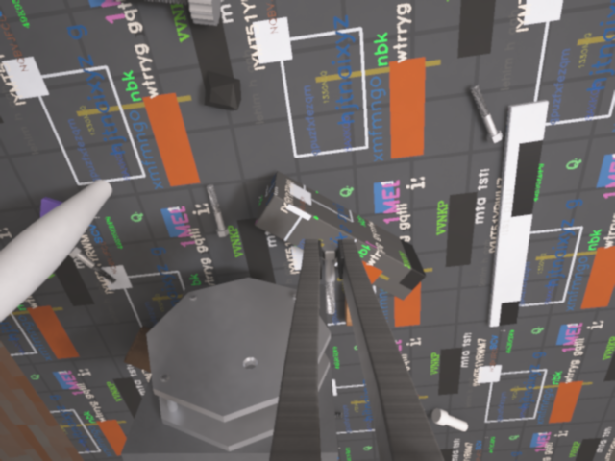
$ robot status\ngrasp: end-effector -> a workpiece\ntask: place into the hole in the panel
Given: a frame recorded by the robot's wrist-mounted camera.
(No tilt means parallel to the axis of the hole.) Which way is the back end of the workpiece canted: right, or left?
It's canted left.
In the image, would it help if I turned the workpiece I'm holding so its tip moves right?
No
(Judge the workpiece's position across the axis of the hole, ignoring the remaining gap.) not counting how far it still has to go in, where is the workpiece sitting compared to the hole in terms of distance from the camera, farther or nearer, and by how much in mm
farther, 5.9 mm
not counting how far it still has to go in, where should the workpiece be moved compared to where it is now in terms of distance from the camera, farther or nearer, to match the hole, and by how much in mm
nearer, 5.9 mm
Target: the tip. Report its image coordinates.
(330,311)
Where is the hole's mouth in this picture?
(250,363)
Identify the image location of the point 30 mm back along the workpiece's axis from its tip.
(329,264)
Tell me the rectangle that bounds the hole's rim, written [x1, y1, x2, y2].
[244, 359, 255, 367]
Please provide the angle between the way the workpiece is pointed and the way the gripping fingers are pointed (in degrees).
92°
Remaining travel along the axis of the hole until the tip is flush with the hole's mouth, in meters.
0.0300 m
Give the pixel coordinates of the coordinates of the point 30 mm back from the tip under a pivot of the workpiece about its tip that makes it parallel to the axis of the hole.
(332,264)
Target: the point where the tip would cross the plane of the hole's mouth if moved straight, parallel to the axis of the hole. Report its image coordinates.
(329,351)
